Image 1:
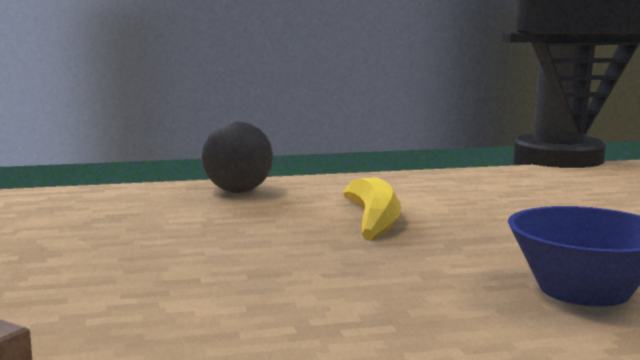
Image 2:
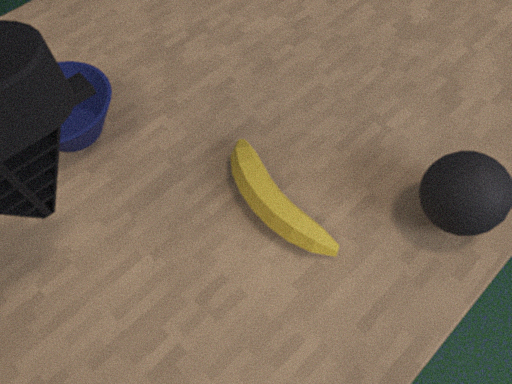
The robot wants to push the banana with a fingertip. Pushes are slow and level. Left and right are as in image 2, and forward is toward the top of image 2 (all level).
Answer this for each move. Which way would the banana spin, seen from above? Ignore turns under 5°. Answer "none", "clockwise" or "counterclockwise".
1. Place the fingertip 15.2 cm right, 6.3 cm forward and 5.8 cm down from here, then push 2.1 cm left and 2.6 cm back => counterclockwise
